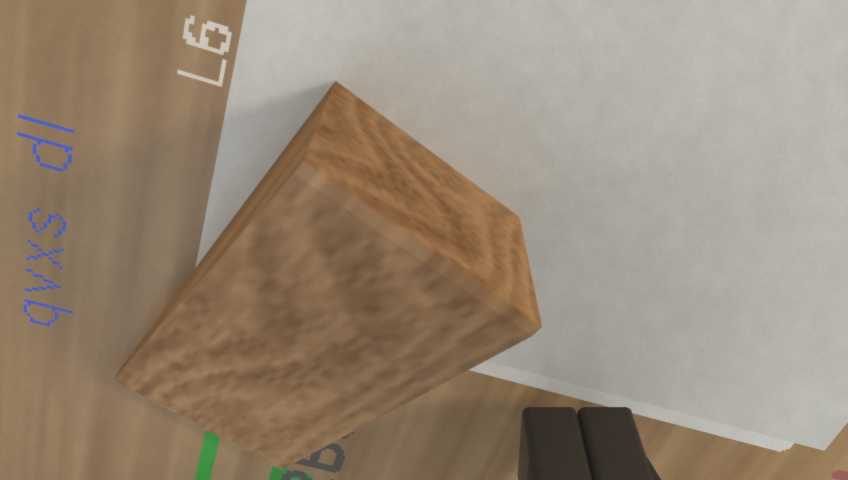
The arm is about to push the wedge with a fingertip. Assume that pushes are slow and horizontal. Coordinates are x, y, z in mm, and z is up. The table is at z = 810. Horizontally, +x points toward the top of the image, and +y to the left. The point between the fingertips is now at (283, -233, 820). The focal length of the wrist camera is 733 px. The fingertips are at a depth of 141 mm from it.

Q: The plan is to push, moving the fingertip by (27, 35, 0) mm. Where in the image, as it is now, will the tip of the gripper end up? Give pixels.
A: (389, 325)

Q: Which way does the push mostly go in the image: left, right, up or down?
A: left

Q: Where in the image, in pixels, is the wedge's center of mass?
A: (330, 295)

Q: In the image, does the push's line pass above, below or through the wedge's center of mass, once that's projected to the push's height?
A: Through it

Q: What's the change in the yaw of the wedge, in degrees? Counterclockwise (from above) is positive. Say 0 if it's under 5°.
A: 0
